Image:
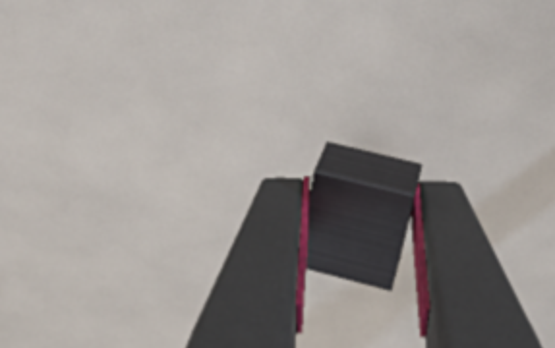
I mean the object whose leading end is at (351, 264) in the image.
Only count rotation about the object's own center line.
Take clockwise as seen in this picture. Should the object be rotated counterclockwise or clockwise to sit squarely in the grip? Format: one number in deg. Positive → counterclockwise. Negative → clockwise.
13
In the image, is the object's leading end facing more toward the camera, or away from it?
Away
